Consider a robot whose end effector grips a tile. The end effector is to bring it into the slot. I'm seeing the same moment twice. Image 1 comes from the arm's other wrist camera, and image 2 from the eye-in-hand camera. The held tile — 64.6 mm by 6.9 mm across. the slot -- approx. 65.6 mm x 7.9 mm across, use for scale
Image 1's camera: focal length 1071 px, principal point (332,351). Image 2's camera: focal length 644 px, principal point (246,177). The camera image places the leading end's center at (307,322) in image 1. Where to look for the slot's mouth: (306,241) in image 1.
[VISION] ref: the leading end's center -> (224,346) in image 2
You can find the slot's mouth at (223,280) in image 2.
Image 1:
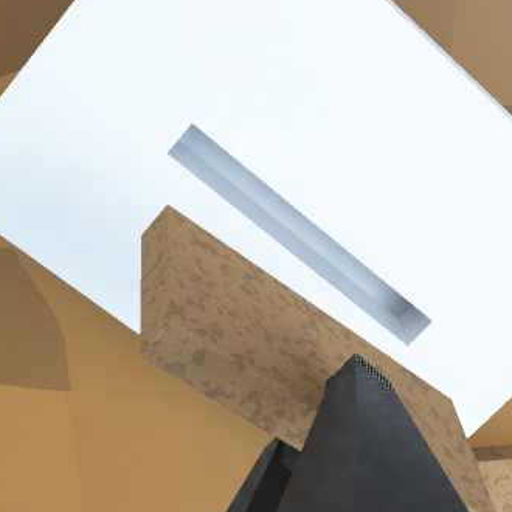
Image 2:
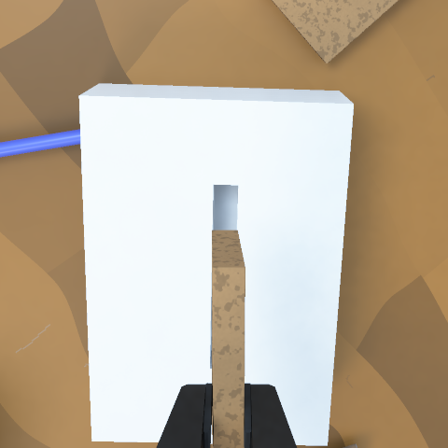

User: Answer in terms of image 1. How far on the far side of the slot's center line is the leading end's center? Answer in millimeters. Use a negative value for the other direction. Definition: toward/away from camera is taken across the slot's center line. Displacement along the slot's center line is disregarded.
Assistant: -0.4
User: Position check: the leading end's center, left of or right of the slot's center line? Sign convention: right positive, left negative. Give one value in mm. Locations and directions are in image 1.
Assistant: -1.9
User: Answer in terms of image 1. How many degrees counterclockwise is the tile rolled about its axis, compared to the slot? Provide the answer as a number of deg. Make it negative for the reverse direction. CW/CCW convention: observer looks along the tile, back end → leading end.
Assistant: +1
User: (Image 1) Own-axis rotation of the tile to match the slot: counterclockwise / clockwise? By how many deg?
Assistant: Clockwise, 1°
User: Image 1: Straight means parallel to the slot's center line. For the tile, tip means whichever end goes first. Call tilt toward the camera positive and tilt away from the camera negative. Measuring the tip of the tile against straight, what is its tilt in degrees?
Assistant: +7°
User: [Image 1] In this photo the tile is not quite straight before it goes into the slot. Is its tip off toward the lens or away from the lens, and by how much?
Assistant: Toward the lens, 7°
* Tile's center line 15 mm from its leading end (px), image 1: (319,371)
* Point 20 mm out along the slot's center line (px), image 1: (312,279)
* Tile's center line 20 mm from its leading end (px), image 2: (226,379)
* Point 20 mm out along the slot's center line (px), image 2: (221,308)
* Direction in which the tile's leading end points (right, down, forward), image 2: [-0.06, -0.15, 0.99]
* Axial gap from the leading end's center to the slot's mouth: 38.9 mm
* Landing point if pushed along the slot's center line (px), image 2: (227,285)
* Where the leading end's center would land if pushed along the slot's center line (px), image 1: (296,240)
